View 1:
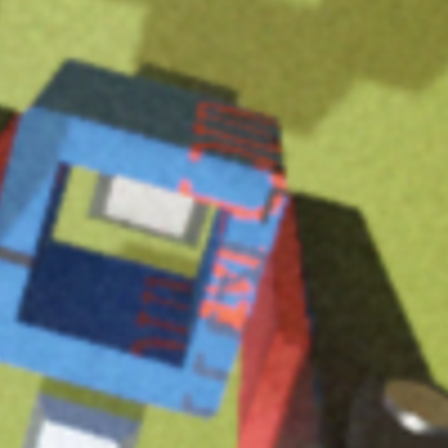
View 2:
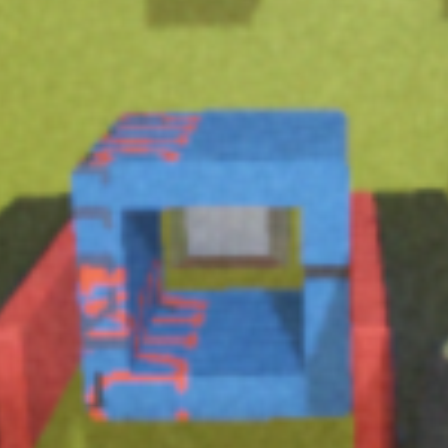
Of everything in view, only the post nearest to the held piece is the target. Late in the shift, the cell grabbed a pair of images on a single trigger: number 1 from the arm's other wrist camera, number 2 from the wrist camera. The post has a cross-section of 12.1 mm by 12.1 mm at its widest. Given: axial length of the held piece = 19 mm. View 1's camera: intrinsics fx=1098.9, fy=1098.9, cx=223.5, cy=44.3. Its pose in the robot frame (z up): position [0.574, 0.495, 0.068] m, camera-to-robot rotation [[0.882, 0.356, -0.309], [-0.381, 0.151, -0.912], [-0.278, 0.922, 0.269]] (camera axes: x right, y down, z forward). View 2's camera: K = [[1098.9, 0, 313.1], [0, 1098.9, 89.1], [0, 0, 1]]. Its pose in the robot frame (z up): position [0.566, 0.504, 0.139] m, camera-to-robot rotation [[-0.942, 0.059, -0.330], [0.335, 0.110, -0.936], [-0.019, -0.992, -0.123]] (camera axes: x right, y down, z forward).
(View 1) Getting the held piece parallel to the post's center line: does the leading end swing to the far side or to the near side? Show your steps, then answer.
If it were straight, the held piece would be seen about 24° from end-on
It's seen about 20° from end-on
Its rear end leans 24 - 20 = 4° to the near side, so its leading end points to the far side
=> near side
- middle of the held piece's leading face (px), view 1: [143, 190]
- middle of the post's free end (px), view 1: [154, 189]
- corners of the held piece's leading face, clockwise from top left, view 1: [63, 54], [283, 118], [219, 321], [8, 261]
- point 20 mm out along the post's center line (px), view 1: [122, 281]
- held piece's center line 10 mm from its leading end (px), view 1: [133, 226]
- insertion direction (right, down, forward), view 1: [0.07, -0.26, 0.96]
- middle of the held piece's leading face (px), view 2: [235, 219]
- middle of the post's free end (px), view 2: [226, 215]
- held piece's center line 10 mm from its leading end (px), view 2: [225, 254]
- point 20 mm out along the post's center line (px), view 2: [209, 272]
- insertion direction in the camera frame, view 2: [-0.01, -0.12, 0.99]
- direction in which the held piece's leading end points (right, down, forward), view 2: [0.02, -0.20, 0.98]
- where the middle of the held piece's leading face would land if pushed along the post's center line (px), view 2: [236, 216]
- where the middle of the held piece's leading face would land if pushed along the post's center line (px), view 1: [145, 185]
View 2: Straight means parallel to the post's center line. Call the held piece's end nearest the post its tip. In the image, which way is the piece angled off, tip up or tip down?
Tip up
